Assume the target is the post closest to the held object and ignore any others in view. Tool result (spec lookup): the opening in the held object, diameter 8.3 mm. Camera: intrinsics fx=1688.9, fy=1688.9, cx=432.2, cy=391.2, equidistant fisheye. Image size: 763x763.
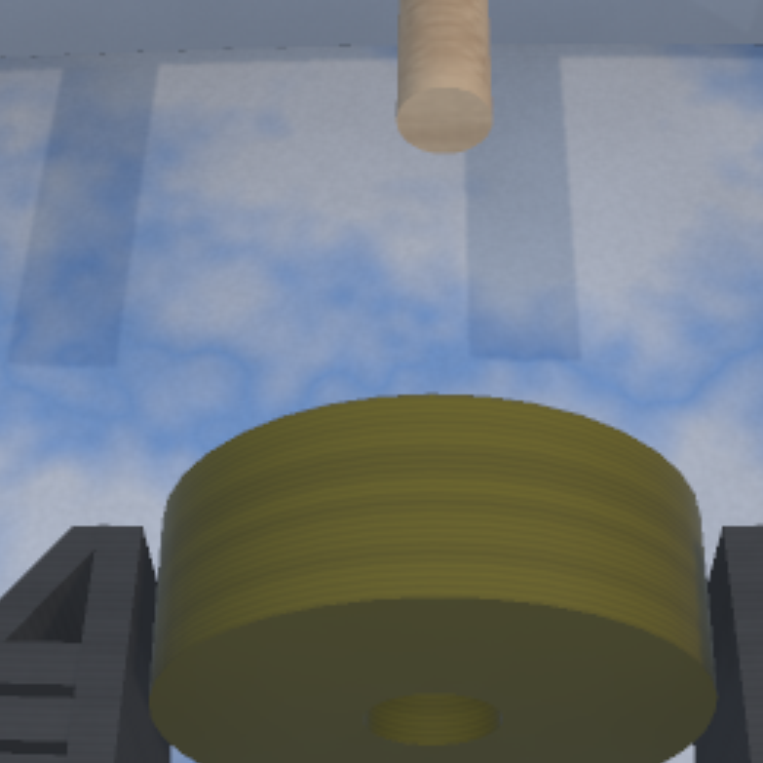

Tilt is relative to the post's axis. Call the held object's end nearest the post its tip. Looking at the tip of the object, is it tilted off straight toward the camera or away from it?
Toward
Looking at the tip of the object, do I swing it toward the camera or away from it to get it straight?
Away
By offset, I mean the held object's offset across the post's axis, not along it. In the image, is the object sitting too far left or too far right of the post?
Left
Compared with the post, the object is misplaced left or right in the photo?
Left
